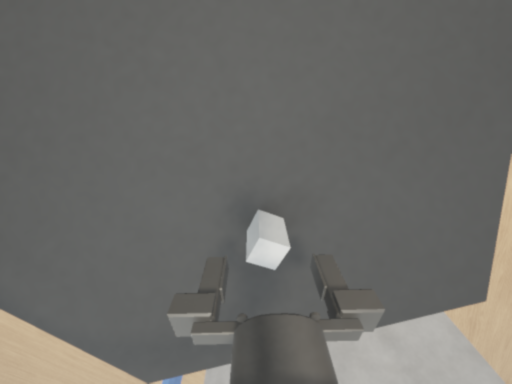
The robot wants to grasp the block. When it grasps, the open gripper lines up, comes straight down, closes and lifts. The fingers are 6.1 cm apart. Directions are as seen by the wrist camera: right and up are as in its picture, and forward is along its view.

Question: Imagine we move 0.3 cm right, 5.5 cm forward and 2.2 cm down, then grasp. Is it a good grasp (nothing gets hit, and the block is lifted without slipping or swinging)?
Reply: No

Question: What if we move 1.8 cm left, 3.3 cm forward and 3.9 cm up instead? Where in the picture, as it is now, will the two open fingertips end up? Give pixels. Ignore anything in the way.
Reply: (213, 205) and (280, 204)

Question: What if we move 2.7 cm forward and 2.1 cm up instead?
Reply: (232, 226) and (302, 225)
